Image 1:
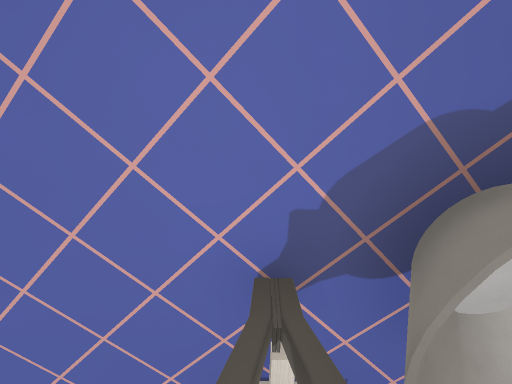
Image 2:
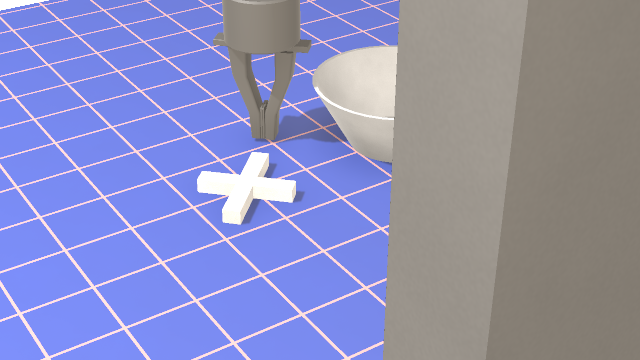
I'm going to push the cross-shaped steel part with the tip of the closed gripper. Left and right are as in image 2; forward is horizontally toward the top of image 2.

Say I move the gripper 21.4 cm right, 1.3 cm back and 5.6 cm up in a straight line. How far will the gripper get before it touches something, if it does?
About 2.4 cm
